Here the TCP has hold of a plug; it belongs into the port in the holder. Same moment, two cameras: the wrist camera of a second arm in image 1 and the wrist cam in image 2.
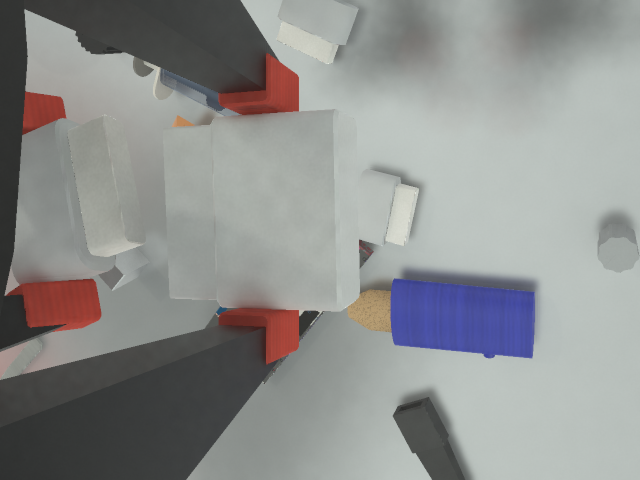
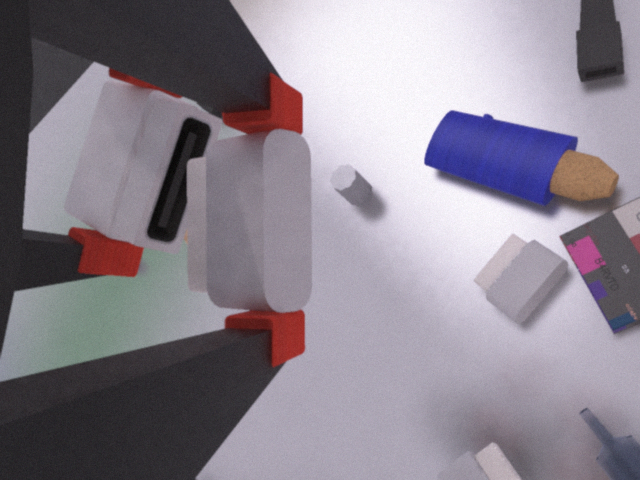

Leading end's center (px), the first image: [125, 178]
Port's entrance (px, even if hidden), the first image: [182, 212]
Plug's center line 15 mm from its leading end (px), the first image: [71, 199]
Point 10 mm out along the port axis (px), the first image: [141, 213]
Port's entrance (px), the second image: [179, 180]
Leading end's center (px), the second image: [200, 225]
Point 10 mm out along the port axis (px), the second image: [202, 189]
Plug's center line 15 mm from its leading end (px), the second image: [244, 223]
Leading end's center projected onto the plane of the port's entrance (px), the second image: [169, 211]
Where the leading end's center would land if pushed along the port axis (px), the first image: [180, 177]
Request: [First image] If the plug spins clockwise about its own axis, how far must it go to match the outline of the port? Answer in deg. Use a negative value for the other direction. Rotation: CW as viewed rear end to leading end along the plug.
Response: 11
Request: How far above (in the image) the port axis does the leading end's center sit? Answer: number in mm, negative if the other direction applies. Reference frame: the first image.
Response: 8
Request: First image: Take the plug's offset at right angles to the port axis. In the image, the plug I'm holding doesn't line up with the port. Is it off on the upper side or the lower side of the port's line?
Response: upper
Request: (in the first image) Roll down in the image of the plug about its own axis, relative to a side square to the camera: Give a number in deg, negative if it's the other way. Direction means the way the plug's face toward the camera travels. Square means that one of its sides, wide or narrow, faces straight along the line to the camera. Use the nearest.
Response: -24
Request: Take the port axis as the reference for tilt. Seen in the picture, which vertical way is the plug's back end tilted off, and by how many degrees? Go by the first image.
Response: Down, 17°
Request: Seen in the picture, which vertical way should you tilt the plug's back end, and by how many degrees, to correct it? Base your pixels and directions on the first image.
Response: Up, 17°
